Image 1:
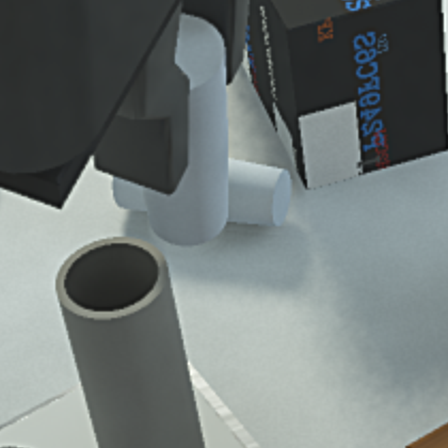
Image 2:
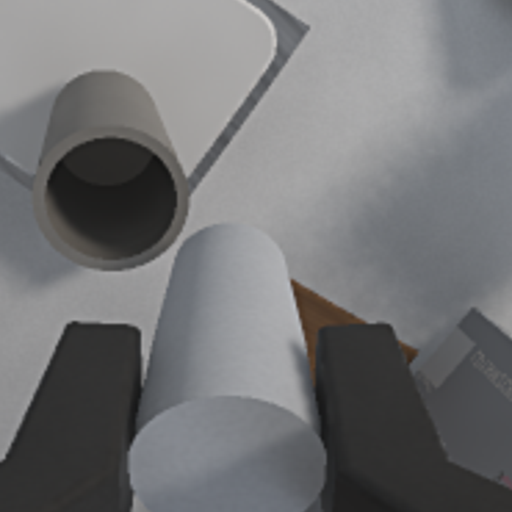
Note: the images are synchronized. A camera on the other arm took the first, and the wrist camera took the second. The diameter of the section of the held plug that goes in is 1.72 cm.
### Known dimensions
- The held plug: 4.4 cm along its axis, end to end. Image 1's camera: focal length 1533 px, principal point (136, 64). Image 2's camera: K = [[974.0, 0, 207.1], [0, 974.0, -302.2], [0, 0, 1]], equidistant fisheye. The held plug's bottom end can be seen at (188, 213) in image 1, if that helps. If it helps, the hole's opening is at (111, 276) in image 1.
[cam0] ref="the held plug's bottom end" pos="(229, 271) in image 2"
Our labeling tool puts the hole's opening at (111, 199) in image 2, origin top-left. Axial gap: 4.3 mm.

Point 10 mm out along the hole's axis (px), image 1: (102, 237)
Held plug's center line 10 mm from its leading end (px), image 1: (184, 180)
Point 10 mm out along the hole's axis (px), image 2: (112, 219)
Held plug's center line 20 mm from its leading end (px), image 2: (228, 346)
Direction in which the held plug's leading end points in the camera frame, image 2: [0.02, 0.12, 0.99]
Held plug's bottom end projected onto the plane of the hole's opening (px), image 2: (225, 261)
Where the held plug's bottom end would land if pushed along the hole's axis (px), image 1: (191, 230)
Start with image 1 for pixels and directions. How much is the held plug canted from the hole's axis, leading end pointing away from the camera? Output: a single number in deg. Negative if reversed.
11.2
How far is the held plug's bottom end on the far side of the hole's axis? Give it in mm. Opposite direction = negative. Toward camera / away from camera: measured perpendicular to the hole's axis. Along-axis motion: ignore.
7.6
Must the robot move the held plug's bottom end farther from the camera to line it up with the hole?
No
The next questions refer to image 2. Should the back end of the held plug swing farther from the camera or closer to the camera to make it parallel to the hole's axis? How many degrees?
5.7 degrees closer
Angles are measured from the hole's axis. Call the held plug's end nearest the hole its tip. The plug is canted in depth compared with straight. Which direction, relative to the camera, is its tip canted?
Toward the camera
